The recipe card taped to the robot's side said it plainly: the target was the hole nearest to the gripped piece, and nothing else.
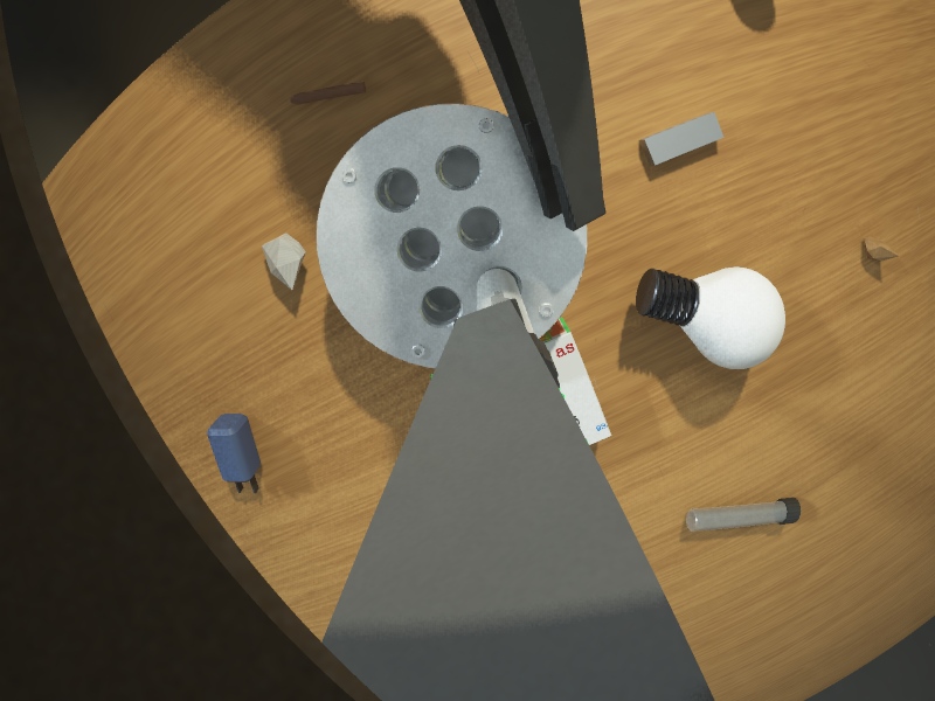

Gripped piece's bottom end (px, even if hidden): (496,287)
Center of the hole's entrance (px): (500,288)
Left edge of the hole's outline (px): (479,288)
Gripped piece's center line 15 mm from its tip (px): (498,296)
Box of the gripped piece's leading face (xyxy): [478, 270, 514, 305]
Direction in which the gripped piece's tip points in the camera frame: [0.00, -0.37, 0.93]
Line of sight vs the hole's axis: 14°
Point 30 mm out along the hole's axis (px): (504,306)
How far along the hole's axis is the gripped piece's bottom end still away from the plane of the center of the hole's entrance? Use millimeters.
Can't tell exactly from nearly end-on: about 0 to 22 mm. A look from the side would settle it.
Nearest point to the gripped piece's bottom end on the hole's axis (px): (500,291)
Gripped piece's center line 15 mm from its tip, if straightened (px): (498,296)
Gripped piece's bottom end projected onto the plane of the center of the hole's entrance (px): (496,284)
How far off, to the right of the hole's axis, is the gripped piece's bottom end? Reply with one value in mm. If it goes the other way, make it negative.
-2
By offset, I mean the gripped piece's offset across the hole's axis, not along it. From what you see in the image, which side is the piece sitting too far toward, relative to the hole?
The left
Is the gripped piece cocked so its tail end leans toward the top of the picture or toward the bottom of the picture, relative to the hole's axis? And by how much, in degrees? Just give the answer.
0°
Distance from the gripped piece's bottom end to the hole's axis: 3 mm
